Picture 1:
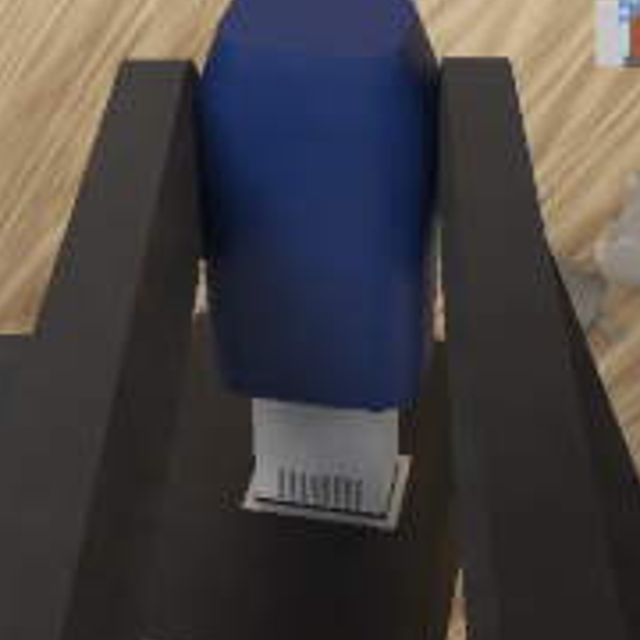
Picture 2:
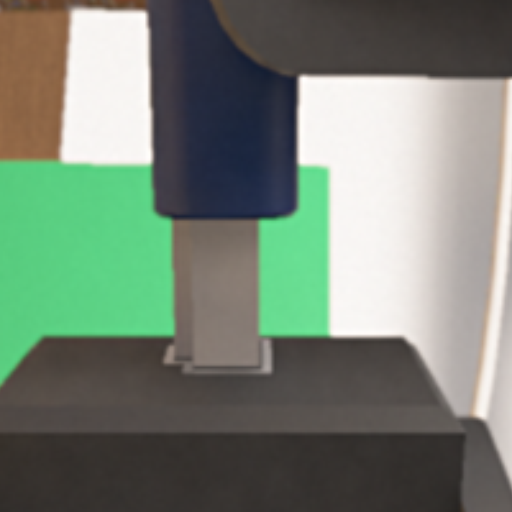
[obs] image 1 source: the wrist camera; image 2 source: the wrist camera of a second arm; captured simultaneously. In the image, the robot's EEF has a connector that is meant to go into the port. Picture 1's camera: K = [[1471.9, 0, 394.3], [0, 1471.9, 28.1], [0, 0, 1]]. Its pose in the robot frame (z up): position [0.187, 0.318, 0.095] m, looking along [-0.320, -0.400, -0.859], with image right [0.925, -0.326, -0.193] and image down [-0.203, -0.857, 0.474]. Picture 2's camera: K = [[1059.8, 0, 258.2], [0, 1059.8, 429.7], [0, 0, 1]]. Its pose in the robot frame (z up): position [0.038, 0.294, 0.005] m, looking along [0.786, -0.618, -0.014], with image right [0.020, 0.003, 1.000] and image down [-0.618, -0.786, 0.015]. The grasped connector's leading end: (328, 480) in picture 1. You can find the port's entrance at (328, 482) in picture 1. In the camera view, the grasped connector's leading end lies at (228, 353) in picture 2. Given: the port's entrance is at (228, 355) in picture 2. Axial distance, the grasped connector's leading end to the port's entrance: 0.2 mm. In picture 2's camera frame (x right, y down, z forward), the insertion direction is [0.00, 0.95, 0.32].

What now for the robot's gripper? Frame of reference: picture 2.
It's lined up and straight, so guide it straight in.
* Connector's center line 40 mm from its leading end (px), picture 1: (319, 104)
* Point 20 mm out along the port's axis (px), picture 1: (323, 308)
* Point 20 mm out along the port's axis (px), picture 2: (227, 160)
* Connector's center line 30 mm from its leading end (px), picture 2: (225, 51)
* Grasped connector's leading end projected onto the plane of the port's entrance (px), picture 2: (228, 355)
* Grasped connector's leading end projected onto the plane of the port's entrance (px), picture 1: (328, 481)
